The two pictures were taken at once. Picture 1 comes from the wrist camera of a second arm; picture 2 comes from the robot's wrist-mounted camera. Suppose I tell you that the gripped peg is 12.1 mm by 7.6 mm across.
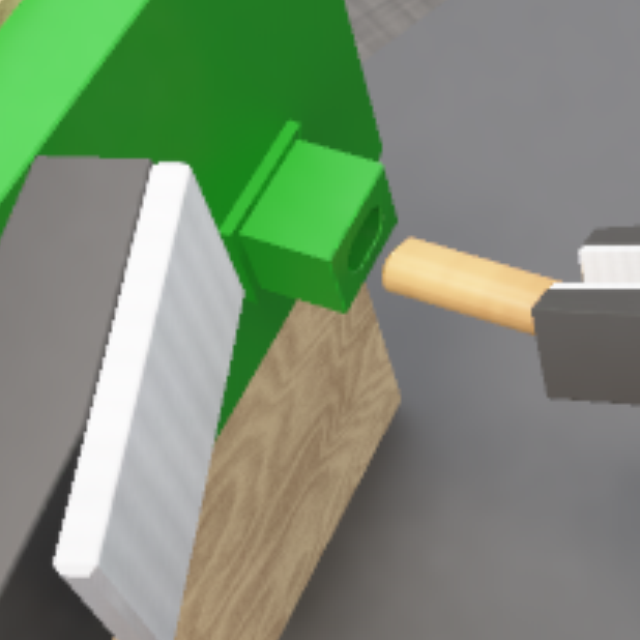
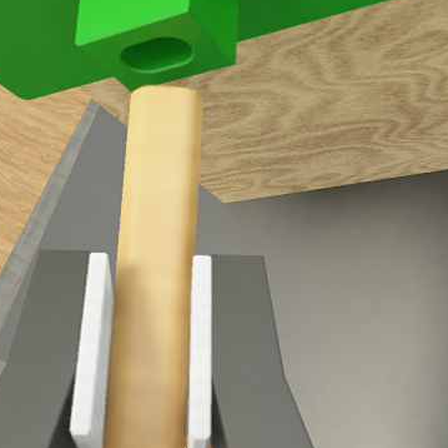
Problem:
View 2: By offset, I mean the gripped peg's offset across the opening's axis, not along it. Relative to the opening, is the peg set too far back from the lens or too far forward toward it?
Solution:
Too far back from the lens, 3.7 mm.

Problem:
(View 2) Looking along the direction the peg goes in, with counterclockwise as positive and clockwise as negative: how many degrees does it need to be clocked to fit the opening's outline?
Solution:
29.7°

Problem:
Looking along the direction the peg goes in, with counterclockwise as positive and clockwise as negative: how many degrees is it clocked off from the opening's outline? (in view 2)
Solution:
-29.7°
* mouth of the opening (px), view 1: (365, 239)
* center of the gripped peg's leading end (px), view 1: (395, 262)
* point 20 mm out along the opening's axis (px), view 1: (473, 272)
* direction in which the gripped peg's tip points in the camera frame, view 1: [-0.94, -0.27, 0.22]
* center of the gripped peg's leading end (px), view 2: (167, 95)
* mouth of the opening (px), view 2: (156, 55)
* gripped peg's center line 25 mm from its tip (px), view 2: (157, 238)
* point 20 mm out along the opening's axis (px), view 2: (148, 168)
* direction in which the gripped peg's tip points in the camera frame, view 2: [0.06, -0.96, 0.26]
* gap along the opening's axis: 4.9 mm
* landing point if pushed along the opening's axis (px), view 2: (168, 69)
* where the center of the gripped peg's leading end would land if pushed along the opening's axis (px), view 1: (369, 254)
